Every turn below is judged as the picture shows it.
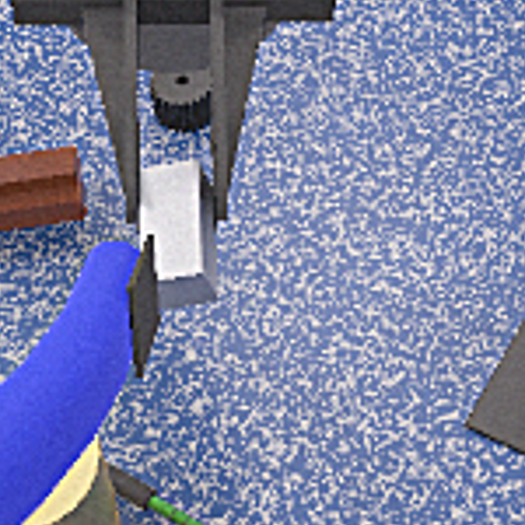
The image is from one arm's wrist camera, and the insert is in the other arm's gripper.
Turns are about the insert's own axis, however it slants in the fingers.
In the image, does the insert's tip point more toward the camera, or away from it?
Toward

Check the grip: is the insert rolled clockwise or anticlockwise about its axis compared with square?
Anticlockwise

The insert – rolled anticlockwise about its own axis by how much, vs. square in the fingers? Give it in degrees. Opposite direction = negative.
+16
